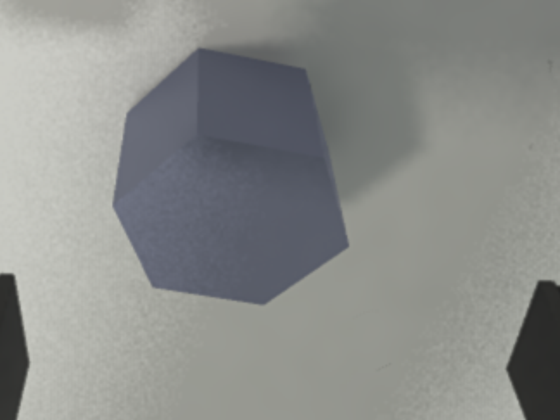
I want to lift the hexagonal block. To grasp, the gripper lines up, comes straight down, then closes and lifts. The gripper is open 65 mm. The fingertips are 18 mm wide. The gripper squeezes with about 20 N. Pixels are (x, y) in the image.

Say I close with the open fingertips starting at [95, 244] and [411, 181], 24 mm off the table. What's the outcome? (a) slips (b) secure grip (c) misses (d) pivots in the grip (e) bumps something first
b
